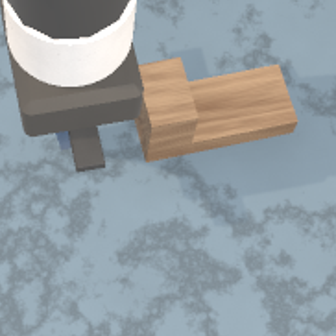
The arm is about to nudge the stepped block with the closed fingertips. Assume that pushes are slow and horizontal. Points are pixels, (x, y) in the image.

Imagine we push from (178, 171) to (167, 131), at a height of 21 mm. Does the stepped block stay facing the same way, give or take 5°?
No.
